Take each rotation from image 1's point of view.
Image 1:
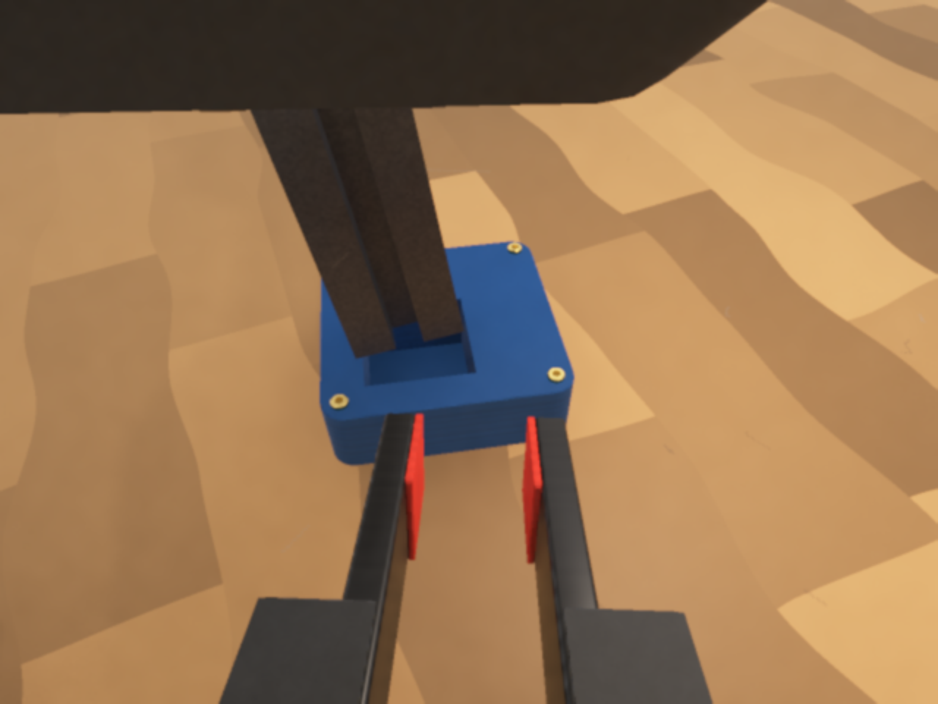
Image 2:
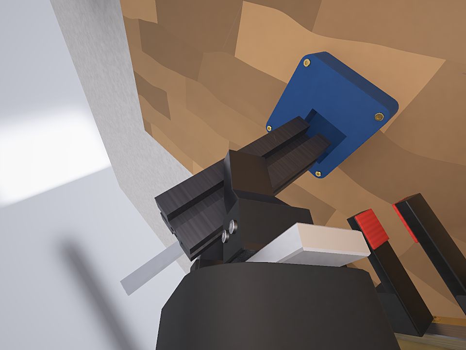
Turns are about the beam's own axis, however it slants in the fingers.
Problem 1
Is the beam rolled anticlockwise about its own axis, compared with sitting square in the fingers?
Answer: Yes
